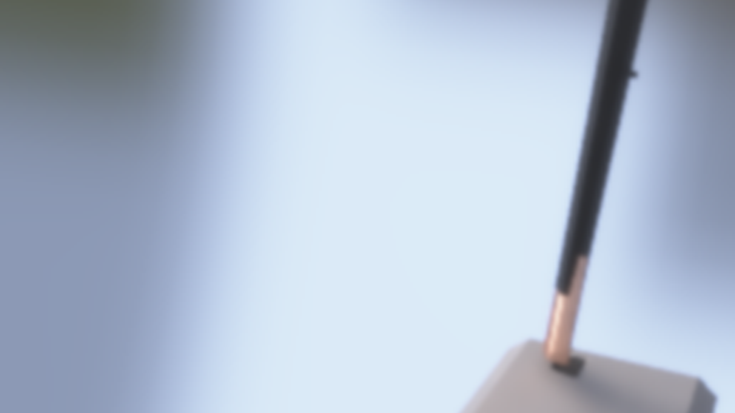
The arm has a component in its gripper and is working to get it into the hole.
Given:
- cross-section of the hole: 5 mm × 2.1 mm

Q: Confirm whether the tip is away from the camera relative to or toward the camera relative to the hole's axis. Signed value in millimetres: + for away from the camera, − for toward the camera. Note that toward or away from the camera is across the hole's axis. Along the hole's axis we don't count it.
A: 0

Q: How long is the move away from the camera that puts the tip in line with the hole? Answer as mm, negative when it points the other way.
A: 0

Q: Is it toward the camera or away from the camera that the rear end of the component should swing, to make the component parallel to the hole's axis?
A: toward

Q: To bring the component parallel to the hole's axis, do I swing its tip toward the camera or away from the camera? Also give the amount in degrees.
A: away, 7.0°

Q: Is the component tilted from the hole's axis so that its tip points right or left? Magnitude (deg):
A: left, 0.6°
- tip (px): (554, 357)
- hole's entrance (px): (568, 364)
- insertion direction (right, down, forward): [-0.19, 0.96, 0.19]
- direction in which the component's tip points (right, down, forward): [-0.20, 0.98, 0.07]
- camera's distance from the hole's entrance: 11.8 cm
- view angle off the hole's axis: 72.6°
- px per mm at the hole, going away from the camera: 4.2

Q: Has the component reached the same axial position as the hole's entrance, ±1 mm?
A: yes
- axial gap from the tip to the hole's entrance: 0 mm
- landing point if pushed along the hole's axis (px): (553, 362)
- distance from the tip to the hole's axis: 1 mm
